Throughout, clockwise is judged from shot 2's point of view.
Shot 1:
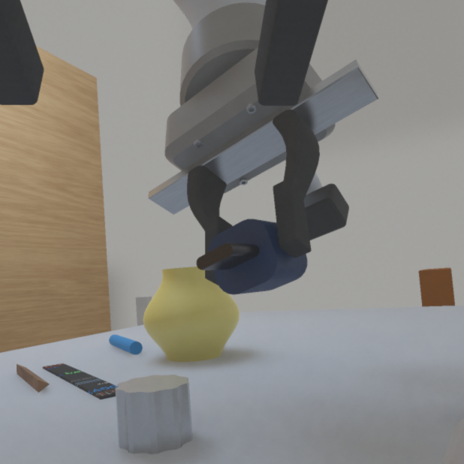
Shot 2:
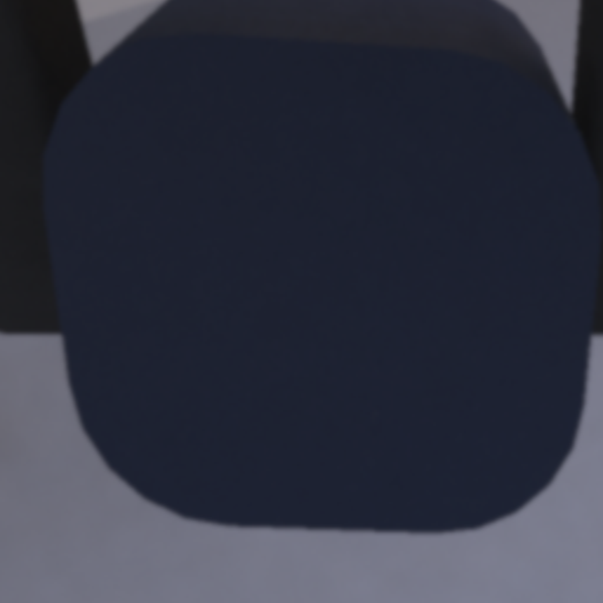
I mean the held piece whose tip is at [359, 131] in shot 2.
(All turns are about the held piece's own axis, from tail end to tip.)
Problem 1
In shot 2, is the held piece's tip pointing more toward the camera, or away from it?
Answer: away
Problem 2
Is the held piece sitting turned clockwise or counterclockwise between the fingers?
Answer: clockwise
